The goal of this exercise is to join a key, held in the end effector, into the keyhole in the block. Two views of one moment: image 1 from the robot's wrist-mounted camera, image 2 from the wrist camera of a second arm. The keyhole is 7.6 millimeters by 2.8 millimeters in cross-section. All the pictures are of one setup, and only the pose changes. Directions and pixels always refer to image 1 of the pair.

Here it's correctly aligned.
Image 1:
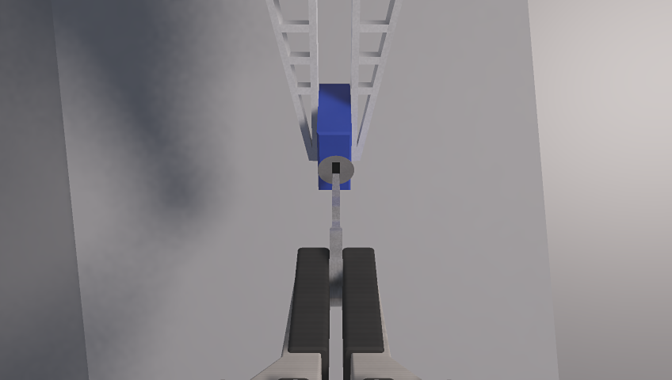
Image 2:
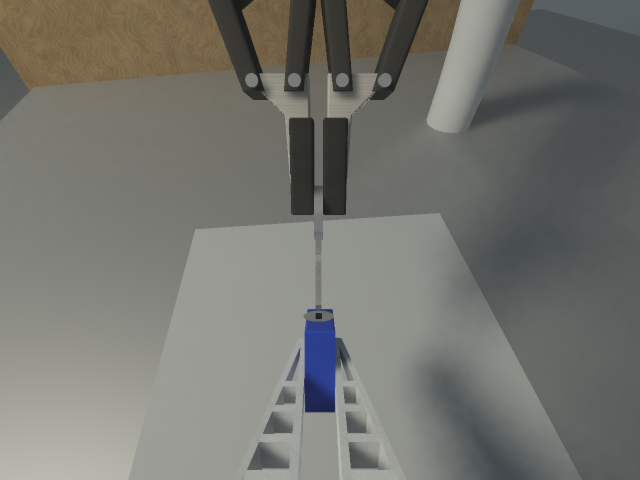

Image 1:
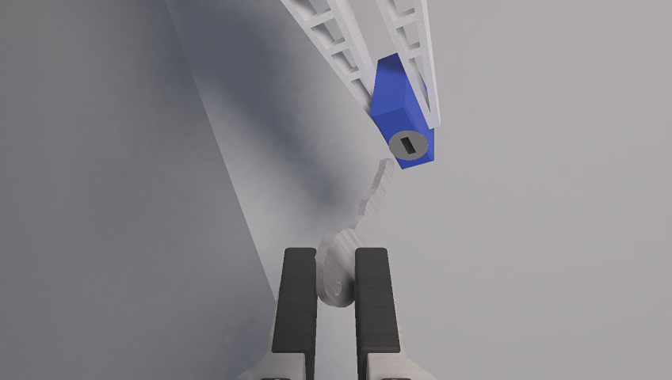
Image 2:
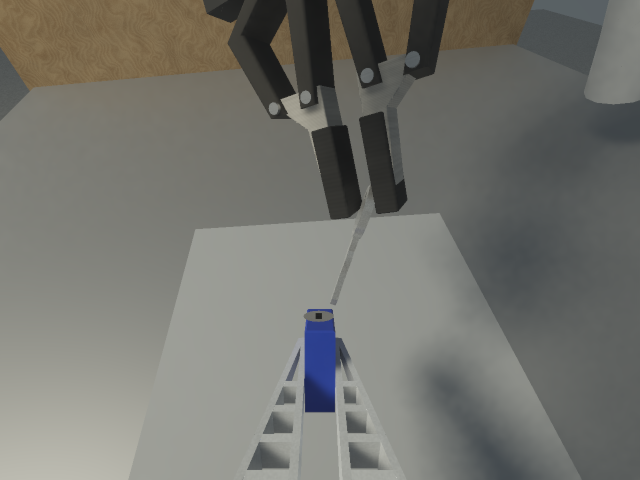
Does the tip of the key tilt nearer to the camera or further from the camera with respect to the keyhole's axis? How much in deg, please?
Nearer, 10.1°
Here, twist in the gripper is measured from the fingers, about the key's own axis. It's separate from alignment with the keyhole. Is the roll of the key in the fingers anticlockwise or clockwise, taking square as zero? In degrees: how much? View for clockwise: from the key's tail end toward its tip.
Anticlockwise, 28.1°
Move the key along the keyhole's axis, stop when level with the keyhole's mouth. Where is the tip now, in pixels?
[390, 149]

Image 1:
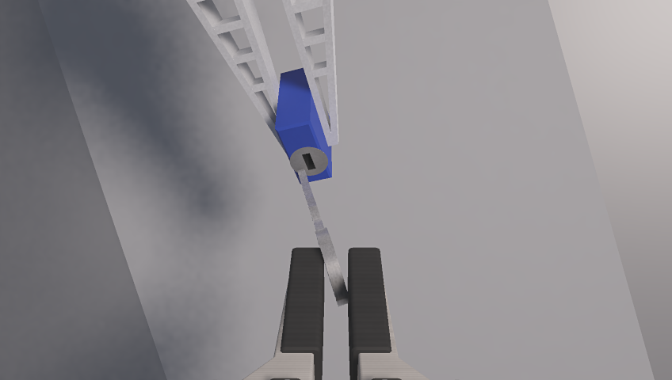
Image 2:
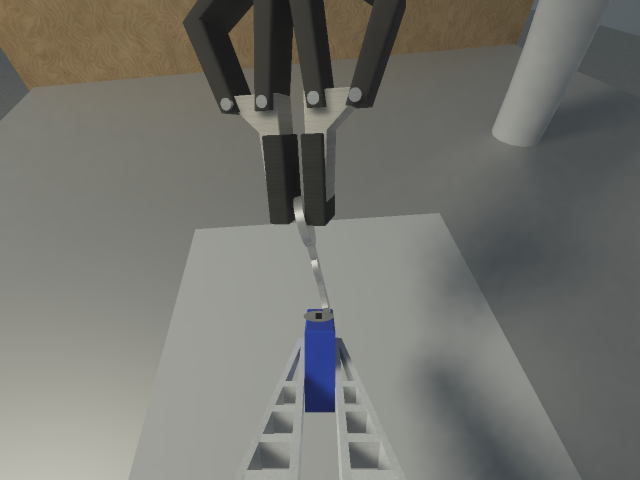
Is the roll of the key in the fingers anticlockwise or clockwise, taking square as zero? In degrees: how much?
Anticlockwise, 8.9°
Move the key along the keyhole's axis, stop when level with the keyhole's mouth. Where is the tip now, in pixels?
[301, 170]

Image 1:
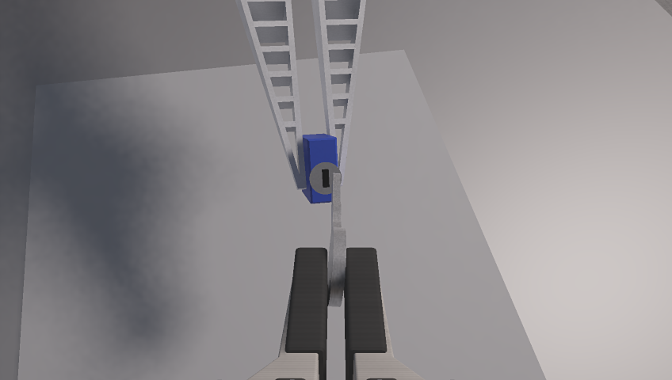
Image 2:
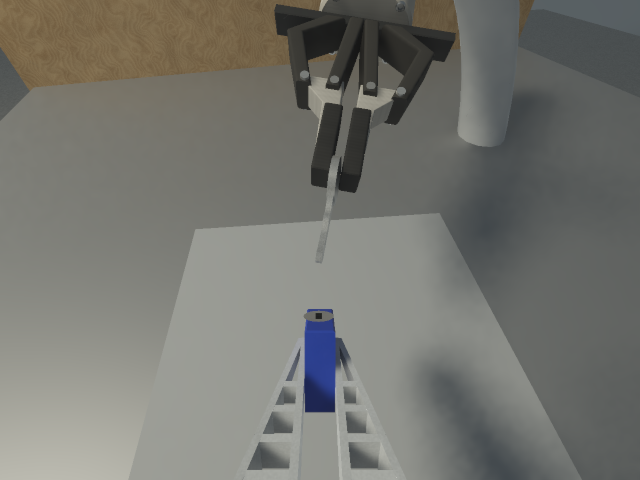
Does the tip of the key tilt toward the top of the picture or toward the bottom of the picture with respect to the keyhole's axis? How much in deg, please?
Up, 32.1°
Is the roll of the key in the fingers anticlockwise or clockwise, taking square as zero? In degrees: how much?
Clockwise, 5.3°
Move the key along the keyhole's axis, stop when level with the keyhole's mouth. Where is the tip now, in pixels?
[325, 167]
